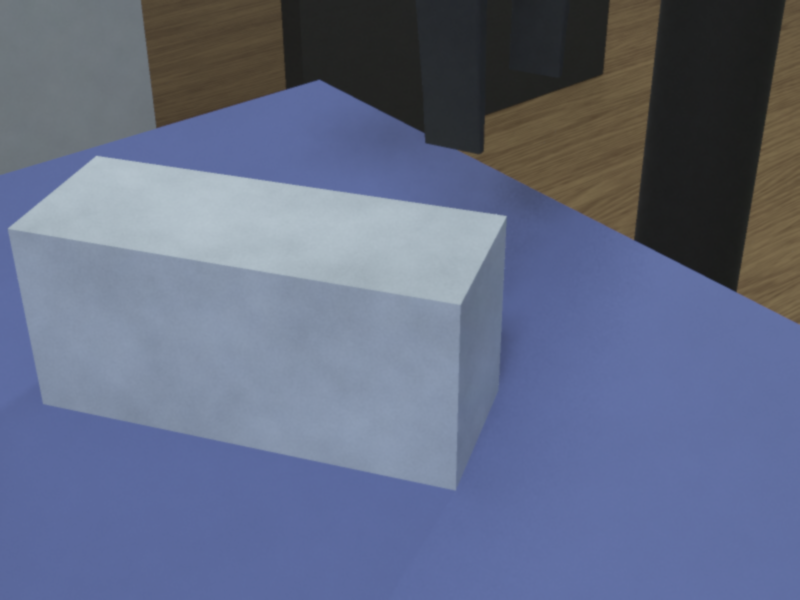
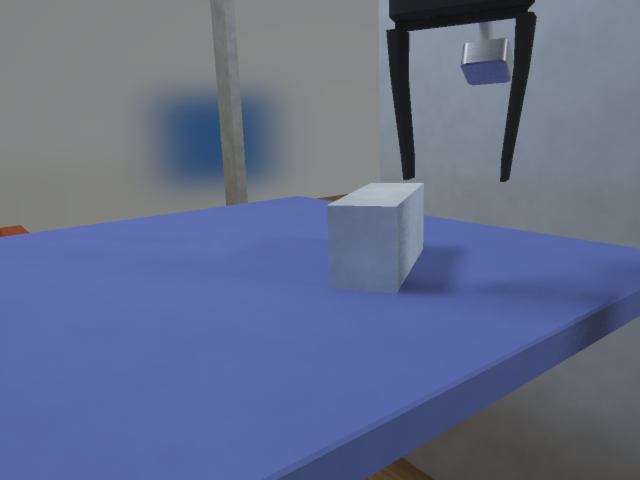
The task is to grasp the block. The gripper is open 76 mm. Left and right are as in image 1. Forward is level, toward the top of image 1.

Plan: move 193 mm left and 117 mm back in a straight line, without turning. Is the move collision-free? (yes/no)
yes
